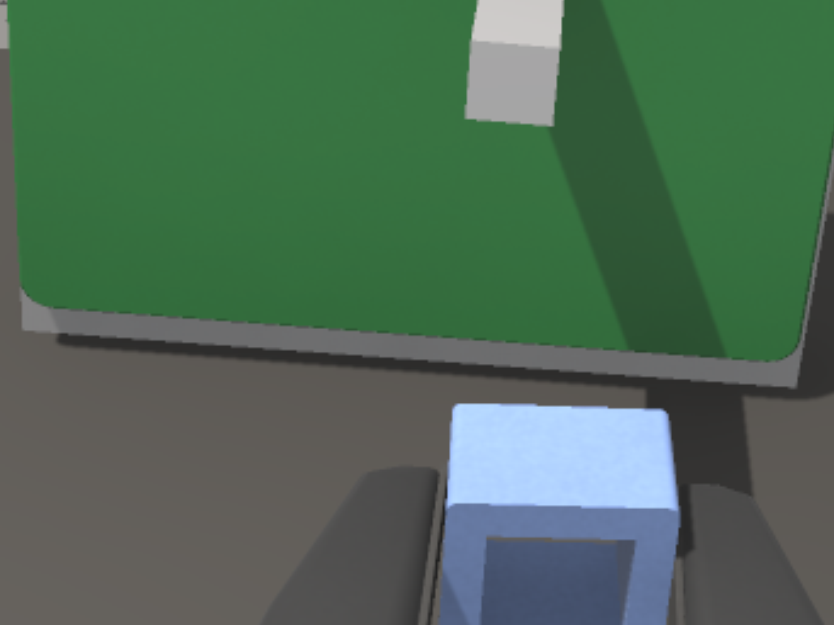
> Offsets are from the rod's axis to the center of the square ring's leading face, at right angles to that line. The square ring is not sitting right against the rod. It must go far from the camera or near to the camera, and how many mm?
Near to the camera, by 18.0 mm.
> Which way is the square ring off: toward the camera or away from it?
Away from the camera, 18.0 mm.
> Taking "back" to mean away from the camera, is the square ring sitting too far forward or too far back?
too far back
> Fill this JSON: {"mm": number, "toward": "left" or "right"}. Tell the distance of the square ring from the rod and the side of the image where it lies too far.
{"mm": 7.0, "toward": "right"}
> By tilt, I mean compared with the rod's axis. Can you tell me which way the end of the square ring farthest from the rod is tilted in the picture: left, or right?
Right
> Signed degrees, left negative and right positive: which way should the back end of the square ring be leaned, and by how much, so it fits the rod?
-2.8°
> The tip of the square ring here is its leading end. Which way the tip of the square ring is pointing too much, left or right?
It points too much to the left.
